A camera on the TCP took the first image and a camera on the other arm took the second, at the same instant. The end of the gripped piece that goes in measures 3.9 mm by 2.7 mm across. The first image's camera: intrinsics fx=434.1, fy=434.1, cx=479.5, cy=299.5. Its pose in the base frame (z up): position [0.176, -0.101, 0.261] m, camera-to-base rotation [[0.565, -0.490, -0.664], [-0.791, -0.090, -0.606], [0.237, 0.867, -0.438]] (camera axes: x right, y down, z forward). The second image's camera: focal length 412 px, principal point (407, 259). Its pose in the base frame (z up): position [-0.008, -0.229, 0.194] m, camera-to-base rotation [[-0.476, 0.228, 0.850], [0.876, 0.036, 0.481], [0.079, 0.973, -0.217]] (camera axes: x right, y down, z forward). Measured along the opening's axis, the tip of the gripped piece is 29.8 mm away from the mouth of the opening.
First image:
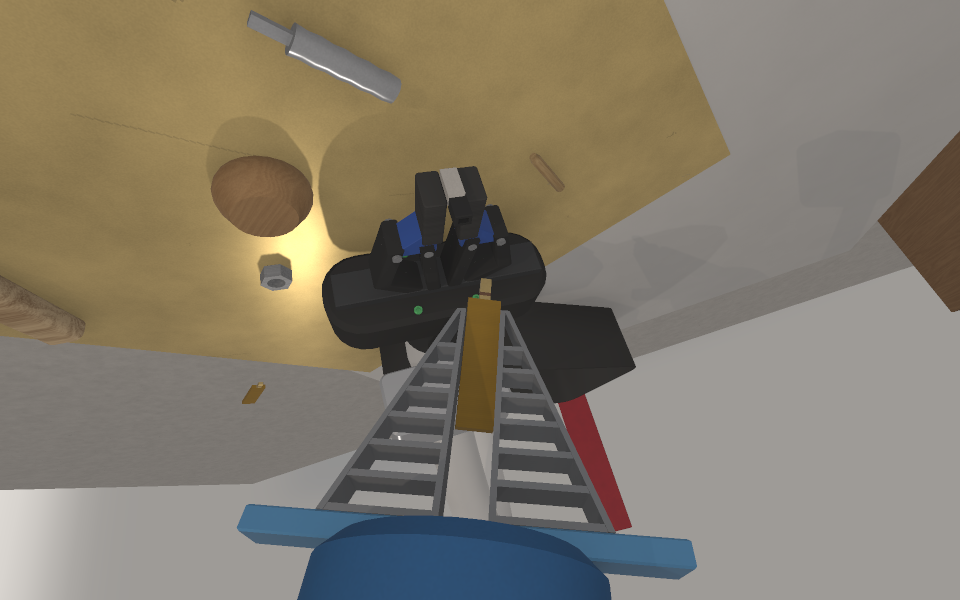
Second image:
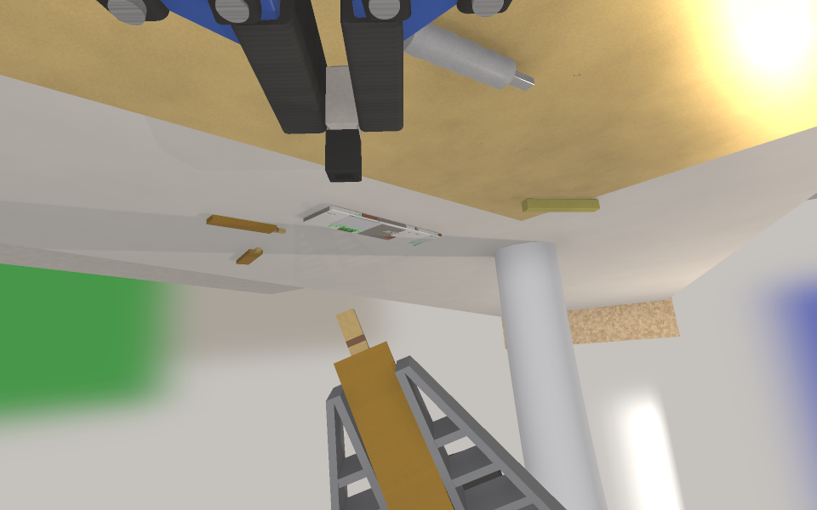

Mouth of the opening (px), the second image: (344, 177)
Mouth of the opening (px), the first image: (463, 221)
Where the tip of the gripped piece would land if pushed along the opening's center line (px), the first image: (464, 217)
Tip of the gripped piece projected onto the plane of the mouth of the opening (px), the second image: (344, 181)
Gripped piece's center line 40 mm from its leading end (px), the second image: (418, 500)
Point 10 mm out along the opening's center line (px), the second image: (344, 220)
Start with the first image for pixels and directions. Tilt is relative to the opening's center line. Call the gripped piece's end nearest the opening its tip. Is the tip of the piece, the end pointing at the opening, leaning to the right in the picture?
Yes
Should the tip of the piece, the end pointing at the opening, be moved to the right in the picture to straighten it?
No
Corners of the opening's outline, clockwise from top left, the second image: (333, 174), (352, 174), (354, 179), (335, 180)
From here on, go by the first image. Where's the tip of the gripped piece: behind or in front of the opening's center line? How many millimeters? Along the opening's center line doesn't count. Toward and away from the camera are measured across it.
In front, 2.1 mm
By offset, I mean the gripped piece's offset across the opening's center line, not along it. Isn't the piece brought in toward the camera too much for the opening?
Yes
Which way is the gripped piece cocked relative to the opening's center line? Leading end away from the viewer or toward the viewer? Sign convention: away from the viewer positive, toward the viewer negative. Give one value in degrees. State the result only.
8
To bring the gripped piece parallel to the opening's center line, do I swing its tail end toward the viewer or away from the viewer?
Away
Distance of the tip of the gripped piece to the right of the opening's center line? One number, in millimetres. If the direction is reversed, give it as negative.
0.8
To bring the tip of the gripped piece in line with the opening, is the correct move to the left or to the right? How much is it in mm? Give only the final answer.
Left, 0.8 mm
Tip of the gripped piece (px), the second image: (345, 312)
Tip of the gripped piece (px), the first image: (486, 280)
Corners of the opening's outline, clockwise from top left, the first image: (458, 219), (469, 217), (468, 222), (458, 224)
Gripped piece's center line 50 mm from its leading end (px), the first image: (475, 415)
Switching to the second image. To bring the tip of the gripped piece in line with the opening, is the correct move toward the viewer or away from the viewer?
Toward
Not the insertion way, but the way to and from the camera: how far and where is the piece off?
2.2 mm too far from the camera
